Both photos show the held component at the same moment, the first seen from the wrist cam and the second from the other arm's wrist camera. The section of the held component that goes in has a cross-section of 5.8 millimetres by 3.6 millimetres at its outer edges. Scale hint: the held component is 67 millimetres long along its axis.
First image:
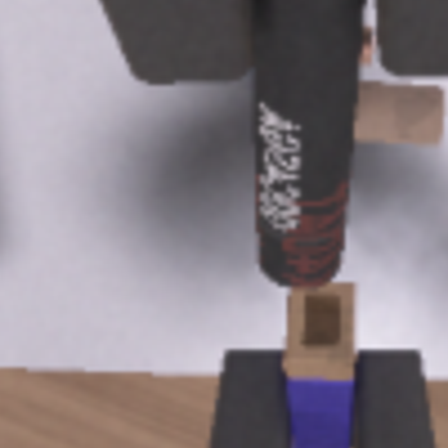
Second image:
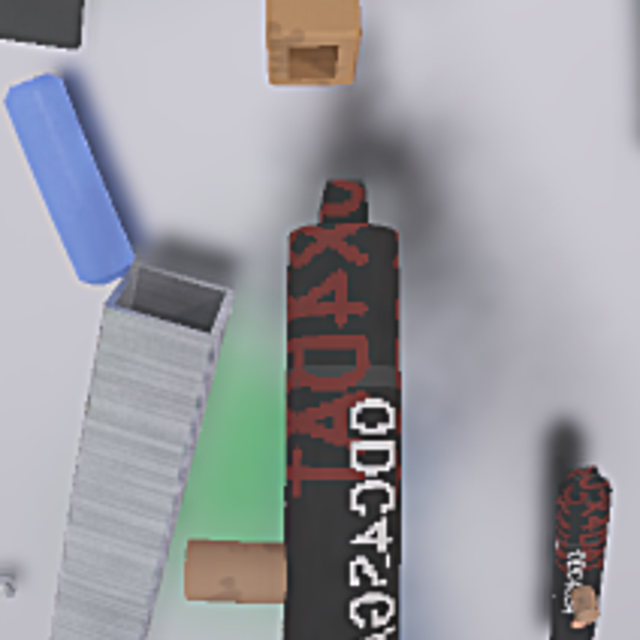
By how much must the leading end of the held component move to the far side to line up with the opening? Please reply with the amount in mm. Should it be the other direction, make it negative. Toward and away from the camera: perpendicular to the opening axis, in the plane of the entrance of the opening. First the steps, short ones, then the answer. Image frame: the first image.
The first image: tip at [300, 259], opening at [321, 320]
The second image: tip at [342, 188], opening at [312, 63]
Let g be the gap along the axis, d the offset away from the first image's camera, and s the offset to the right in the first image
s ≈ -2.1 mm
In the first image it looks 6.5 mm out along the axis: 0.39 g + 0.92 d + 0.02 s = 6.5
In the second image it looks 10.8 mm out along the axis: 0.9 g + 0.44 d + 0.02 s = 10.8
Solving: g = 10.8 mm, d = 2.5 mm
Answer: -2.5

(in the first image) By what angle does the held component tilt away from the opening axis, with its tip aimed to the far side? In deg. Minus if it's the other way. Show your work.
If it were straight, the held component would be seen about 26° from end-on
It's seen about 24° from end-on
Its rear end leans 26 - 24 = 2° to the near side, so its tip points to the far side
Answer: 2

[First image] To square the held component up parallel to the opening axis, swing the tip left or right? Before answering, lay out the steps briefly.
Tip at [300, 259]
30 mm back along its center line: [305, 118]
If it were straight, that would be at [292, 106]
The difference has a component of 12.7 px right
At about 11.66 px/mm, that's 12.7 / 11.66 = 1.1 mm
Its rear end leans asin(1.1 / 30) = 2° that way, so its tip points left
Answer: Right

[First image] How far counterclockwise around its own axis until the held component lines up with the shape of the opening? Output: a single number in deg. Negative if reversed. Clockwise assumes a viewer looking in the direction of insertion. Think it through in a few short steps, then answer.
Across its tip, its midline runs from [287, 258] to [313, 260]
Matched to the opening, that would run from [287, 259] to [313, 260]
So it's rolled about 2° clockwise
Answer: 2
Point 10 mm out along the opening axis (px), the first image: [320, 283]
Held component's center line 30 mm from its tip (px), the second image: [341, 547]
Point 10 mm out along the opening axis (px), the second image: [316, 171]
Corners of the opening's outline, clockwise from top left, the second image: [287, 46], [339, 45], [335, 78], [288, 79]
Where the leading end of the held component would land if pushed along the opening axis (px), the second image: [336, 74]
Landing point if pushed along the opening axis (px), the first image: [302, 301]

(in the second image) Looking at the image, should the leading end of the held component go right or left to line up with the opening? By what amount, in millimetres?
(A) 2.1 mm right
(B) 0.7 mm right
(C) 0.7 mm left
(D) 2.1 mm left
D

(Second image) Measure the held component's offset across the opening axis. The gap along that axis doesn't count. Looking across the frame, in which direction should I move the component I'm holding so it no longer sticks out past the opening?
To the left.
